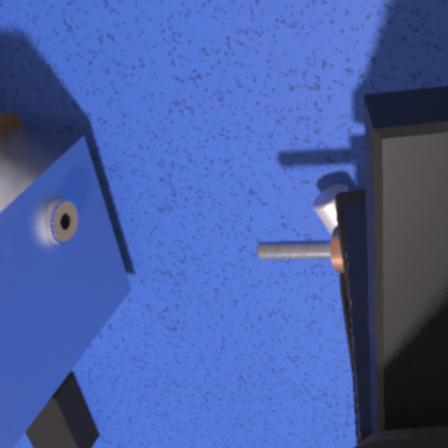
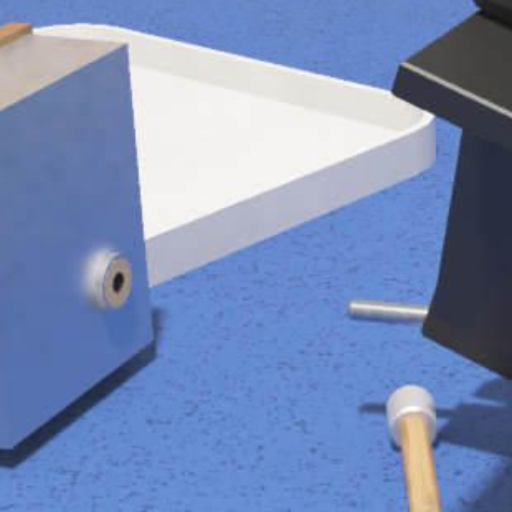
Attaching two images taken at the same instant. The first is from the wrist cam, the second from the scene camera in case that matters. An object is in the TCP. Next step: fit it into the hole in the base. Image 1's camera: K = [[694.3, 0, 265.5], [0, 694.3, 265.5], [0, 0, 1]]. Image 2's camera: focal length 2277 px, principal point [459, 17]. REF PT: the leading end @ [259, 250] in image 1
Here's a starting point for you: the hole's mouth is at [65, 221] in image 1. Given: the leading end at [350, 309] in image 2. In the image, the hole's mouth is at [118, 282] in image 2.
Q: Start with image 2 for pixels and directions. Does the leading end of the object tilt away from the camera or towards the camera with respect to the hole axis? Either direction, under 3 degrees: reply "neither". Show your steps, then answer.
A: If it were straight, the object would be seen about 65° from end-on
It's seen about 74° from end-on
Its back end leans 74 - 65 = 9° away from the camera, so its leading end points towards the camera
=> Towards
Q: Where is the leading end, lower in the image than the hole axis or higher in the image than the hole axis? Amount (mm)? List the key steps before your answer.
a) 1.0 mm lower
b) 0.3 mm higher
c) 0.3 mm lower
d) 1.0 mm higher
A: Leading end at [350, 309], hole at [118, 282]
Gap along the axis ≈ 51.3 mm
Pushed straight in, it lands at [117, 277]
Its miss has a component of 5.2 px up in the image
Scale that way ≈ 5.1 px/mm
Offset = 5.2 / 5.1 = 1.0 mm
=> d
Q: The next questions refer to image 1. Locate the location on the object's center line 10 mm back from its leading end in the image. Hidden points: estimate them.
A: [302, 249]
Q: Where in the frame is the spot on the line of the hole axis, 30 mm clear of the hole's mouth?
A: [174, 236]
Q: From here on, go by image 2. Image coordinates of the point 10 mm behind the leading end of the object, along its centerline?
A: [401, 314]
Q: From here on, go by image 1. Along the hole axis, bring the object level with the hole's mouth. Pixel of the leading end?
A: [62, 224]
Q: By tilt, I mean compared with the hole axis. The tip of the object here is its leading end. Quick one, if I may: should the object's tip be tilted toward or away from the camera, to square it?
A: Toward
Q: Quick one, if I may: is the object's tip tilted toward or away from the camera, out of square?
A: Away
